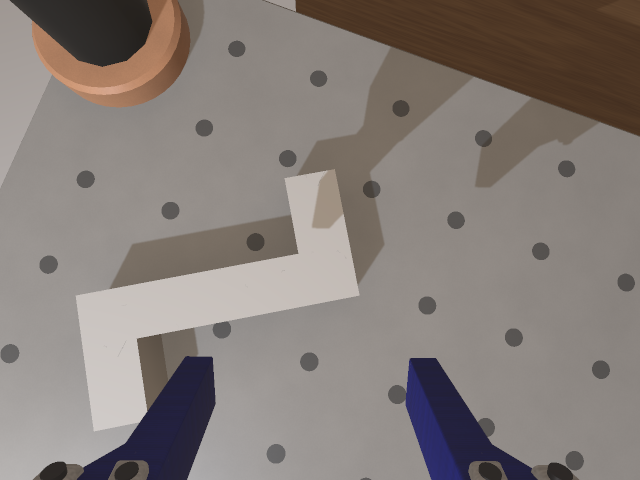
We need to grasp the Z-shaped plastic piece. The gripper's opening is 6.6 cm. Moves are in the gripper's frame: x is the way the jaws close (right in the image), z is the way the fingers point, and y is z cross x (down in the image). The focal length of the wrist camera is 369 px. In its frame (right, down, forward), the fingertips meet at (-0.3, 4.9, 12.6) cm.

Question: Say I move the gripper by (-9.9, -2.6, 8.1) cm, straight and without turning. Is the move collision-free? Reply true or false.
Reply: true

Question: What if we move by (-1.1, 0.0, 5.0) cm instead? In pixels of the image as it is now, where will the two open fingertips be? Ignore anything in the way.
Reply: (218, 313) and (358, 315)

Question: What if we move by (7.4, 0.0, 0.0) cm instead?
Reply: (429, 381) and (618, 382)

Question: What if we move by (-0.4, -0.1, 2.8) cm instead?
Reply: (221, 336) and (380, 338)

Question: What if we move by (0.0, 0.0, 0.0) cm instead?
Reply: (214, 381) and (407, 382)

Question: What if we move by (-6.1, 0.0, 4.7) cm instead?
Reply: (107, 316) and (251, 317)

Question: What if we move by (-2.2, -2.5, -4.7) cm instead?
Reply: (31, 420) and (365, 421)

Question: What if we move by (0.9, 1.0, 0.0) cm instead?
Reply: (242, 406) and (431, 407)

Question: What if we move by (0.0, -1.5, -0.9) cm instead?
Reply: (203, 356) and (418, 358)
